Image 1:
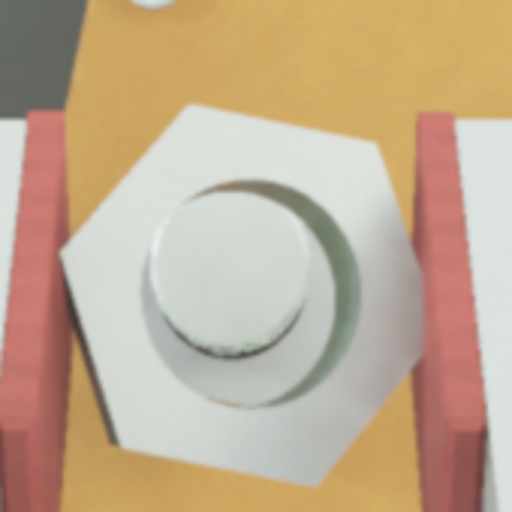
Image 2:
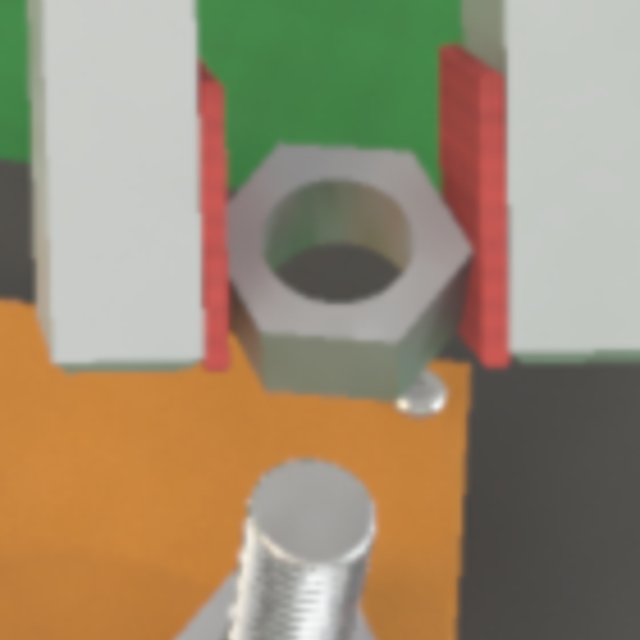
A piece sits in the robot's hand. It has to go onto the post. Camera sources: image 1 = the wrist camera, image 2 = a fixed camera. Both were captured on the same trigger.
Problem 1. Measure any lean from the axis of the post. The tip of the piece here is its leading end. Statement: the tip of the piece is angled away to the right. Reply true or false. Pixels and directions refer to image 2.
true
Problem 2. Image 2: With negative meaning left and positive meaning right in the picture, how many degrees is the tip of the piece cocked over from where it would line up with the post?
6°
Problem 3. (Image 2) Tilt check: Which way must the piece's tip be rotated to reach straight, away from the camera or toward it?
The tip must be rotated 2° toward the camera.
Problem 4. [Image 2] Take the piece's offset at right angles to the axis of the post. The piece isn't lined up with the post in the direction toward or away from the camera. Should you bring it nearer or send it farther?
Nearer
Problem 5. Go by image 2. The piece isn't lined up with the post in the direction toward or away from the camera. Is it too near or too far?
Too far
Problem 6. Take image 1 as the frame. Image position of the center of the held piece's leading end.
(231, 299)
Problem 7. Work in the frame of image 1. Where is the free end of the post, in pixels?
(230, 263)
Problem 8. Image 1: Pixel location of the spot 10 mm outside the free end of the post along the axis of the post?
(229, 256)
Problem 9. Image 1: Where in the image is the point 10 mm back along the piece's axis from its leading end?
(251, 292)
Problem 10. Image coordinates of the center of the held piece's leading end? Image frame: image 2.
(339, 303)
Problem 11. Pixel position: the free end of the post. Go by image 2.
(312, 510)
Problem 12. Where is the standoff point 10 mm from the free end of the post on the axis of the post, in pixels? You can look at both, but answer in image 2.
(323, 457)
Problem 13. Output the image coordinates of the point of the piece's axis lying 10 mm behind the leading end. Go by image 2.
(337, 242)
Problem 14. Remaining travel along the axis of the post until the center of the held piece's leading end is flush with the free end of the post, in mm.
30.8 mm
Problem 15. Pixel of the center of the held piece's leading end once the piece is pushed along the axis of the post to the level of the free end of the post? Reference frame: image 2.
(306, 478)
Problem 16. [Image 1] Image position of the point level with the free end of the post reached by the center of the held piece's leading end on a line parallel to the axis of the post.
(232, 313)
